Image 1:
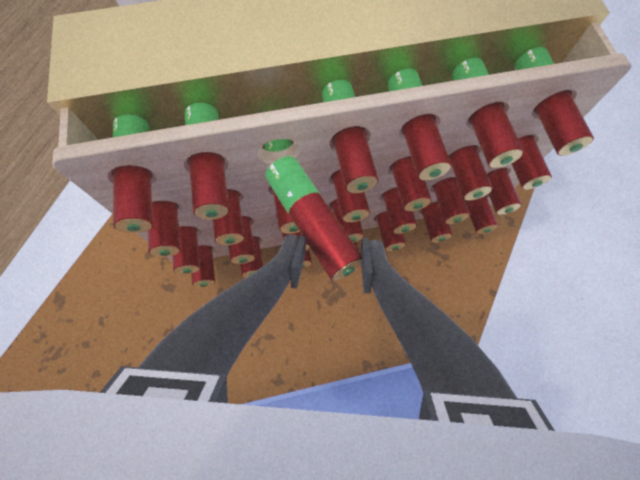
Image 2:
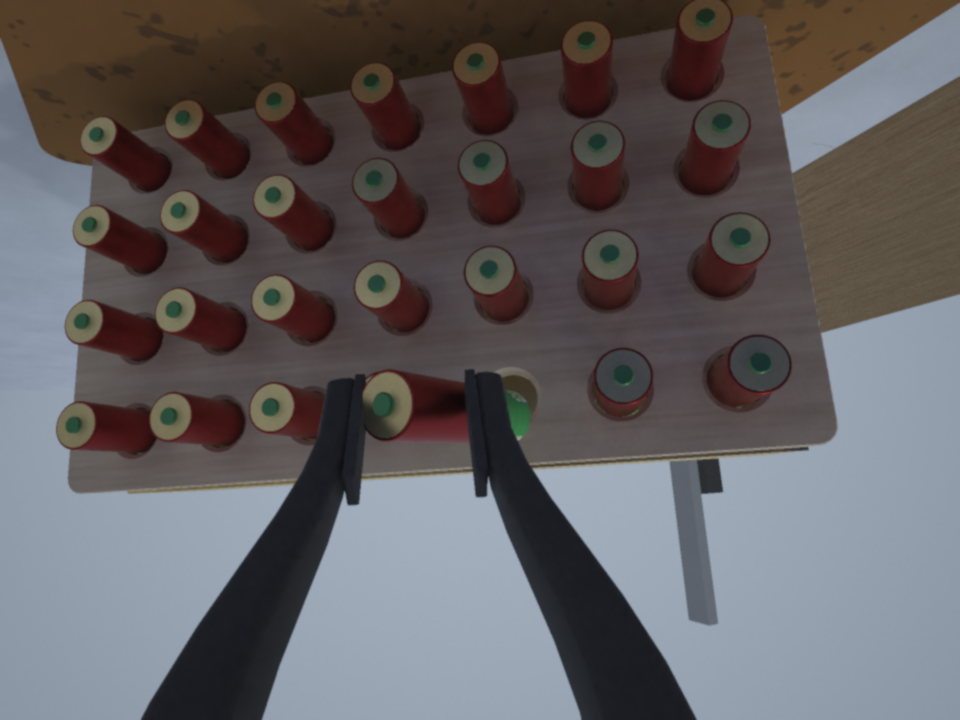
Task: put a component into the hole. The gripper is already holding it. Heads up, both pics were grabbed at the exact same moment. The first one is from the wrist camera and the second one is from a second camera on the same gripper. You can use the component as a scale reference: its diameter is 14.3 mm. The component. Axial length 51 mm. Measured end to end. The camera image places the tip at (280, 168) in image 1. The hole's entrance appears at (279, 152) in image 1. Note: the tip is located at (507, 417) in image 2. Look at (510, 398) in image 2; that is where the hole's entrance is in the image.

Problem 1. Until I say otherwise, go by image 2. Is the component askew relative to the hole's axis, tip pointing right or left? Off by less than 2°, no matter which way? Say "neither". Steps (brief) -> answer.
Tip at (507, 417)
50 mm back along its center line: (385, 405)
If it were straight, that would be at (466, 392)
The difference has a component of 85.6 px left
At about 5.03 px/mm, that's 85.6 / 5.03 = 17.0 mm
Its back end leans asin(17.0 / 50) = 20° that way, so its tip points right
=> Right
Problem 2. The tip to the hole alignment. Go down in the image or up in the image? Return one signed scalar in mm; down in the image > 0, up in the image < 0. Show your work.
Tip at (507, 417), hole at (510, 398)
Gap along the axis ≈ 12.2 mm
Pushed straight in, it lands at (513, 421)
Its miss has a component of 22.8 px down in the image
Scale that way ≈ 3.45 px/mm
Offset = 22.8 / 3.45 = 6.6 mm
=> -6.6
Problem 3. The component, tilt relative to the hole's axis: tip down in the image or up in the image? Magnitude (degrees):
2° up
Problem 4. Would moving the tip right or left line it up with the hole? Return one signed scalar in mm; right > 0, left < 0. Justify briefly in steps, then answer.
Tip at (507, 417), hole at (510, 398)
Gap along the axis ≈ 12.2 mm
Pushed straight in, it lands at (513, 421)
Its miss has a component of 3.0 px right
Scale that way ≈ 3.43 px/mm
Offset = 3.0 / 3.43 = 0.9 mm
=> -0.9
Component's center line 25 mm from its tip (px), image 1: (312, 216)
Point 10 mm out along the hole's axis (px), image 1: (282, 172)
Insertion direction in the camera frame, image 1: [-0.19, -0.92, 0.35]
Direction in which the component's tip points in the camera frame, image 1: [-0.52, -0.79, 0.32]
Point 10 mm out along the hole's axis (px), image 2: (505, 393)
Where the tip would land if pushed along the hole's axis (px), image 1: (276, 143)
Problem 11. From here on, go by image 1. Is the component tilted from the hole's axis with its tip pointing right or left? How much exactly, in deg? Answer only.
20° left
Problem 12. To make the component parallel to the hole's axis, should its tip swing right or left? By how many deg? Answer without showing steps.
20° right
